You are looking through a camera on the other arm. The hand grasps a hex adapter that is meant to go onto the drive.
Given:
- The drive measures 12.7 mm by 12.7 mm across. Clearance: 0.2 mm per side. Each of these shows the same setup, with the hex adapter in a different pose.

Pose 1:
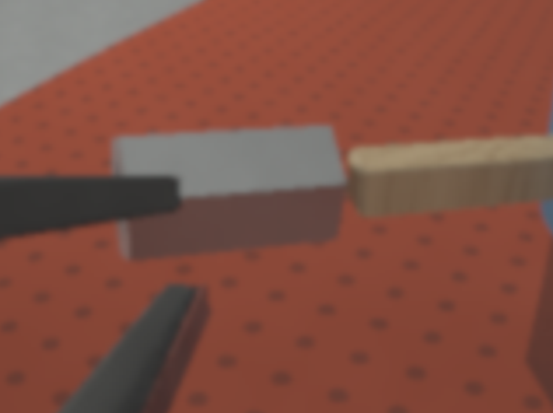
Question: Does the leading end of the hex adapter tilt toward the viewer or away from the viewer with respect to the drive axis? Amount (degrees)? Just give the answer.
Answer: Away, 9.8°
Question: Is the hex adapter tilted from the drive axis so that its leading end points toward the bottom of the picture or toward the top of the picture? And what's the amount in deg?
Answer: 0.0°
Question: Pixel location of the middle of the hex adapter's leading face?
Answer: [322, 182]
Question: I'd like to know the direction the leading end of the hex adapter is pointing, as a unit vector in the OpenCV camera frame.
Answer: [0.90, -0.07, 0.44]
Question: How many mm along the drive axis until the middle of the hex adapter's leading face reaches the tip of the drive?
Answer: 6.0 mm

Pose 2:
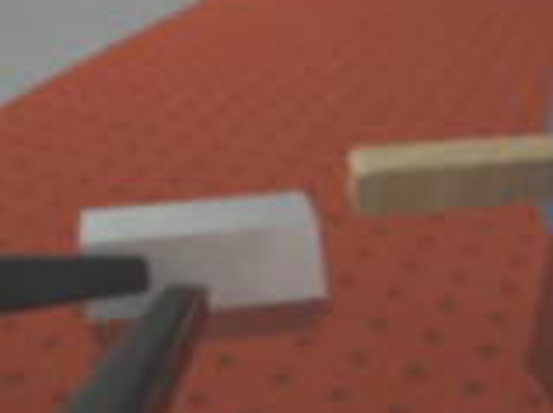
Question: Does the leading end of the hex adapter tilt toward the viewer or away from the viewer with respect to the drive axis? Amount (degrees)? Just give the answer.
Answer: Away, 0.3°
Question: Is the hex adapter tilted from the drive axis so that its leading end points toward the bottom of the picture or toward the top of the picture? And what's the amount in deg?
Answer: Up, 0.5°
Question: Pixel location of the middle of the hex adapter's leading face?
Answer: [311, 260]
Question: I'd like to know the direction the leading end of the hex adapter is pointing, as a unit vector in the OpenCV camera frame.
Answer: [0.96, -0.08, 0.28]
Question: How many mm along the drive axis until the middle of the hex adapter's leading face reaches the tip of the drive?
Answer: 13.1 mm
